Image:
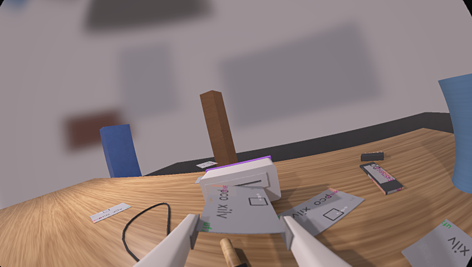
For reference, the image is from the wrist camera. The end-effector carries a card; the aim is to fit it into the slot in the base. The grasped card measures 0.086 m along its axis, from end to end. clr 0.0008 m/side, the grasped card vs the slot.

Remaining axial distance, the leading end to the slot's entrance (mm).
Can't tell exactly from this far: roughly 0 to 19 mm. A closer look would settle it.
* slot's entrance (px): (236, 186)
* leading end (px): (237, 186)
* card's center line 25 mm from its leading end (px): (238, 195)
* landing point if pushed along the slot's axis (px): (237, 185)

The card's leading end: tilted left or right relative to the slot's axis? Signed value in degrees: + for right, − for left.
-5

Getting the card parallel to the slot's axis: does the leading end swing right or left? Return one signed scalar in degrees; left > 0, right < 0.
-5
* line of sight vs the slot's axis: 21°

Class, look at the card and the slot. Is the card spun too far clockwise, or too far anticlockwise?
clockwise

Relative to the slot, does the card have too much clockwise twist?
Yes.
